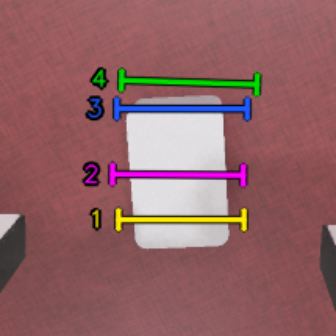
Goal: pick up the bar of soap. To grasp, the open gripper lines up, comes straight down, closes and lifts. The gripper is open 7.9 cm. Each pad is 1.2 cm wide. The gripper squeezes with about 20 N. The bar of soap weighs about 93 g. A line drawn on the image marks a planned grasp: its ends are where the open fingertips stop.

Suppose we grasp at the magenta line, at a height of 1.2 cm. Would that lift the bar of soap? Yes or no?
Yes
